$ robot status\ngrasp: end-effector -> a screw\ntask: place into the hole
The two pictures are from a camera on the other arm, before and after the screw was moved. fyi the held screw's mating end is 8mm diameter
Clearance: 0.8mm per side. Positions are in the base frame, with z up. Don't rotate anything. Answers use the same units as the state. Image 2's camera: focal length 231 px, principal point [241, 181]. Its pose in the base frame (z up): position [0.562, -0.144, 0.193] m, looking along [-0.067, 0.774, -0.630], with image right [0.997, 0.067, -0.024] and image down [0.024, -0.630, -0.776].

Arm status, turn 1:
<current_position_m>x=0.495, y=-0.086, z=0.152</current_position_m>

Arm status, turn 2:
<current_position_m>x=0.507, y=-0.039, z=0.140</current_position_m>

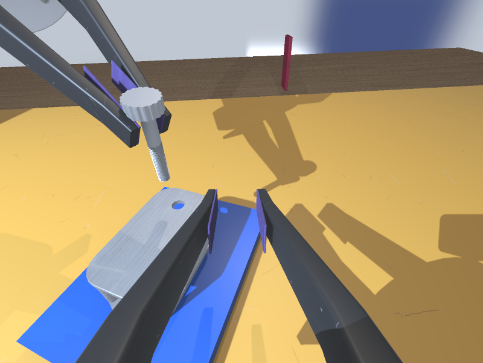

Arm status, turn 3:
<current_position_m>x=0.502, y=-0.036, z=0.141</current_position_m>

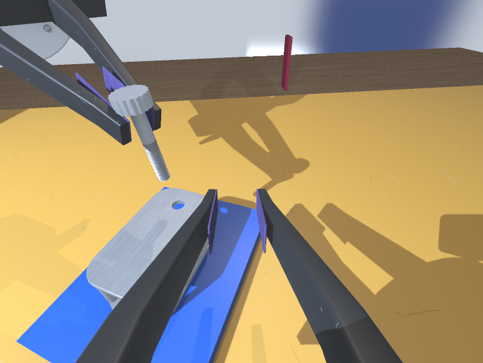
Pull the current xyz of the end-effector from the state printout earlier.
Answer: x=0.502, y=-0.036, z=0.141

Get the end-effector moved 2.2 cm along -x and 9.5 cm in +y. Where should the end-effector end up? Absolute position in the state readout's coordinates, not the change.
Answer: x=0.480, y=0.059, z=0.141

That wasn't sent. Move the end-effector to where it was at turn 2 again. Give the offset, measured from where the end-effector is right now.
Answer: x=0.005, y=-0.003, z=-0.001
